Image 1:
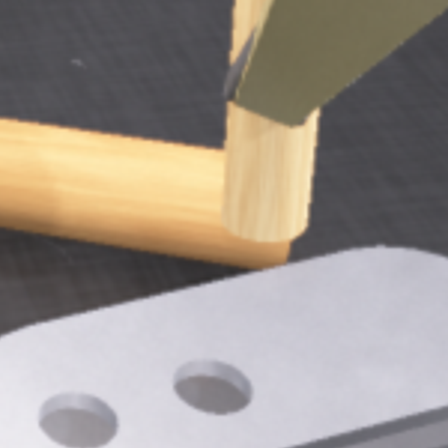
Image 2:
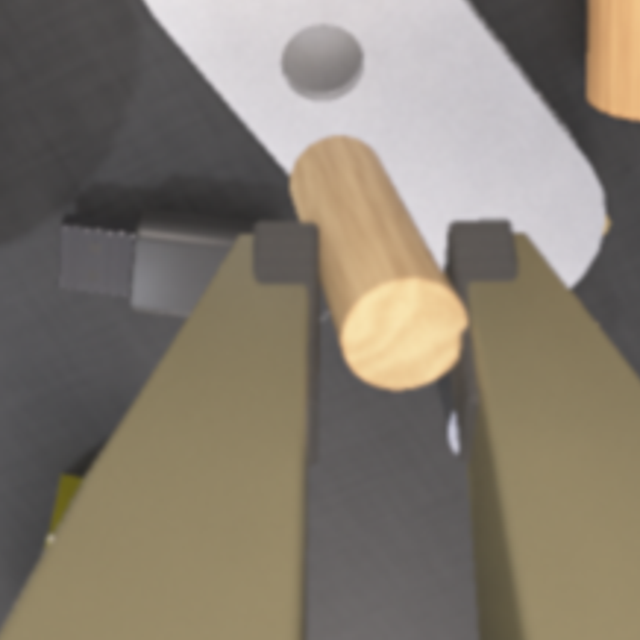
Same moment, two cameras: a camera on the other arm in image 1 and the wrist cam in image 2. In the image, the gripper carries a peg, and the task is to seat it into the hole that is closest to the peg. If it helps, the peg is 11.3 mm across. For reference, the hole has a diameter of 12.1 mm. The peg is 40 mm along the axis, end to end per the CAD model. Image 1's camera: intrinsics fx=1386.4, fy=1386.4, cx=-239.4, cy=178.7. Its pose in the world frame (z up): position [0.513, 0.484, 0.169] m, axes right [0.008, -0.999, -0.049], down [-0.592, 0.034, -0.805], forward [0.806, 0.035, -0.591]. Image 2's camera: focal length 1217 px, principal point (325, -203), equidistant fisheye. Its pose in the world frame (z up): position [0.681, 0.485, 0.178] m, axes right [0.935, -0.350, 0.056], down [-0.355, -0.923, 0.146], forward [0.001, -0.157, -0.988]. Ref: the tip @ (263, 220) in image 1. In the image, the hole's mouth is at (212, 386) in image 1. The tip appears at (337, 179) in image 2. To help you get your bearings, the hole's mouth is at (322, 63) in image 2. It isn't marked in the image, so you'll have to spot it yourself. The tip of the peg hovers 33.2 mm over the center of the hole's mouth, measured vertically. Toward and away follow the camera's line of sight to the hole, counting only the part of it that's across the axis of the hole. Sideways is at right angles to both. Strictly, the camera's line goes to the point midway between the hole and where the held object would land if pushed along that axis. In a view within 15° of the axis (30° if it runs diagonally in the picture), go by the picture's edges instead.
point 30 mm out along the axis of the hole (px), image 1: (242, 234)
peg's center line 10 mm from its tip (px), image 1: (268, 158)
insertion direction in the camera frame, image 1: [0.05, 0.81, 0.59]
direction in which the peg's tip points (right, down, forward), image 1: [0.11, 0.86, 0.49]
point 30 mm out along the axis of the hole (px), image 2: (336, 151)
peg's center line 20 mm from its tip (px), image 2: (366, 246)
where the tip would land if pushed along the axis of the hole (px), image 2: (322, 77)
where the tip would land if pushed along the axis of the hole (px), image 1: (227, 389)
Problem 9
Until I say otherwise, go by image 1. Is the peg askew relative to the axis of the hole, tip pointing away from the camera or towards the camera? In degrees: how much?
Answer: 5 degrees towards
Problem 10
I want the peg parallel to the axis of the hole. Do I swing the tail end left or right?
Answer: right
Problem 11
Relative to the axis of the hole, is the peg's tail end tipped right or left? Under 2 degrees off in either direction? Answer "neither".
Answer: left
